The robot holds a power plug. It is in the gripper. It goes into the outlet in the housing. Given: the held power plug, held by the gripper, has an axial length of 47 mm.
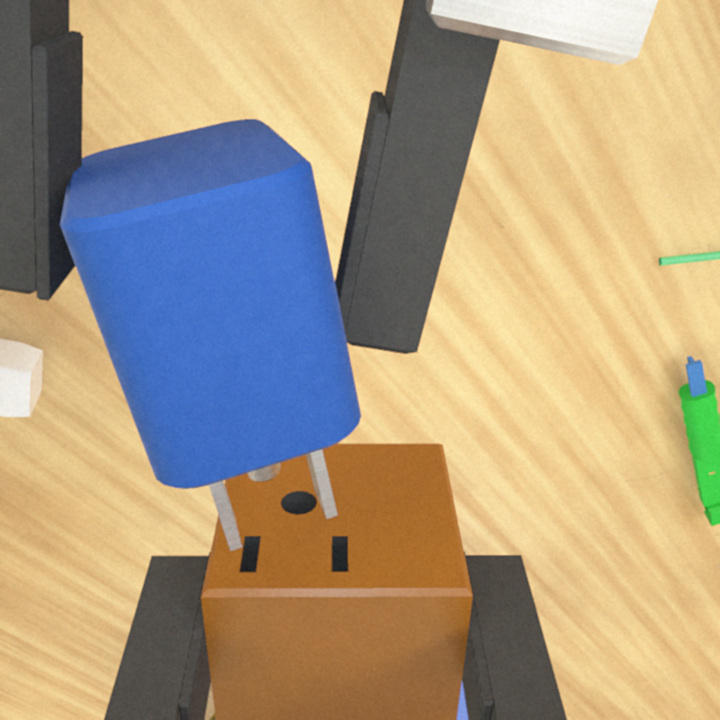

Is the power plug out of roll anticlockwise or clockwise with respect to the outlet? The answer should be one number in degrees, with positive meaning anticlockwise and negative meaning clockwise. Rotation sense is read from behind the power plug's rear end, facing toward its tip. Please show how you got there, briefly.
Across its tip, its midline runs from (222, 513) to (322, 481)
Matched to the outlet, that would run from (222, 504) to (324, 489)
So it's rolled about 16° anticlockwise
Answer: 16

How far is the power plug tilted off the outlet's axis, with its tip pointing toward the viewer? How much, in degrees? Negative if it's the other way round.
1

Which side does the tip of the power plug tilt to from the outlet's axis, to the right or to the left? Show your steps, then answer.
Tip at (273, 497)
30 mm back along its center line: (217, 301)
If it were straight, that would be at (263, 298)
The difference has a component of 46.5 px to the left
At about 8.59 px/mm, that's 46.5 / 8.59 = 5.4 mm
Its rear end leans asin(5.4 / 30) = 10° that way, so its tip points to the right
Answer: Right

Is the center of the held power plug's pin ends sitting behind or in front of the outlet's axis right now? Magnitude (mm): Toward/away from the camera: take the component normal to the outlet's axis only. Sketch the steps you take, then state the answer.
Tip at (273, 497), outlet at (297, 528)
Gap along the axis ≈ 9.4 mm
Pushed straight in, it lands at (275, 548)
Its miss has a component of 18.4 px toward the viewer
Scale that way ≈ 4.79 px/mm
Offset = 18.4 / 4.79 = 3.8 mm
Answer: In front, 3.8 mm

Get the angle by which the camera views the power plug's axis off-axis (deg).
53°

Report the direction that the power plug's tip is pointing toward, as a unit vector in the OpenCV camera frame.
[0.16, 0.86, 0.49]

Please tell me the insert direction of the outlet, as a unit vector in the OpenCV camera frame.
[-0.02, 0.87, 0.50]

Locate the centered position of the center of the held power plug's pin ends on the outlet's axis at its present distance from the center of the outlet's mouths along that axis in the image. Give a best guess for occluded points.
(295, 478)
